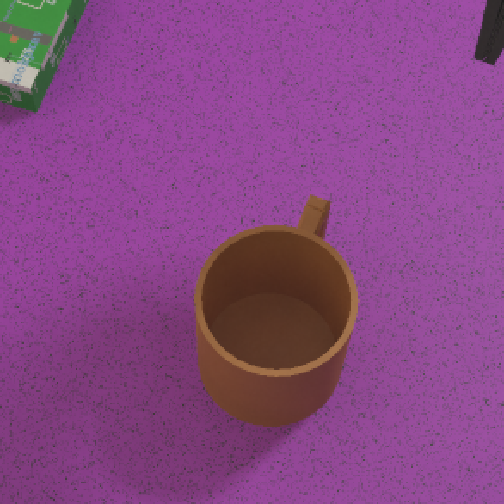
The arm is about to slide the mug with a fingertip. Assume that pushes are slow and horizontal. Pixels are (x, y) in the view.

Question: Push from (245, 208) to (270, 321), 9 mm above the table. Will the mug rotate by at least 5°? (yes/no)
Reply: no
